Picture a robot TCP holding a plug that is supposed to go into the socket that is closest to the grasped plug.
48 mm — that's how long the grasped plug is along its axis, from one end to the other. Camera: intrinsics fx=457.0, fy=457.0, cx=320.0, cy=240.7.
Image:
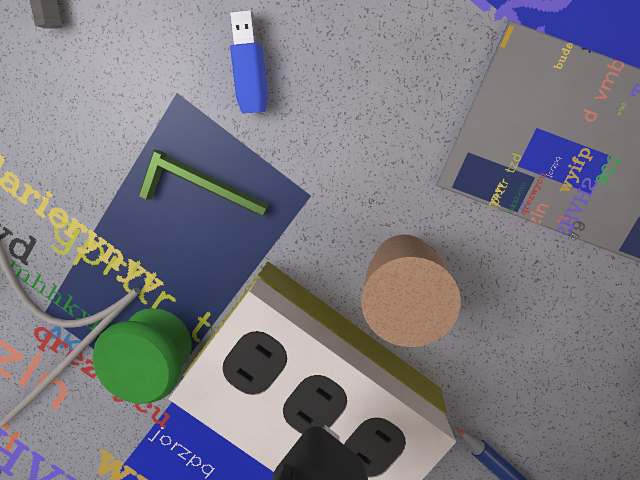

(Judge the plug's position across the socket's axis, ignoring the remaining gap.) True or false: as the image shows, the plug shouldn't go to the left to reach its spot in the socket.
False

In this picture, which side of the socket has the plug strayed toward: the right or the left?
It has strayed toward the right.

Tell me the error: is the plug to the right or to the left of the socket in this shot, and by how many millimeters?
To the right, 2.9 millimeters

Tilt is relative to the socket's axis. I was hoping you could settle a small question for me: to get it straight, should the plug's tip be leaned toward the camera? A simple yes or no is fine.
Yes

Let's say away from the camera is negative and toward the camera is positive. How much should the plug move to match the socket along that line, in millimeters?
+1.8 mm
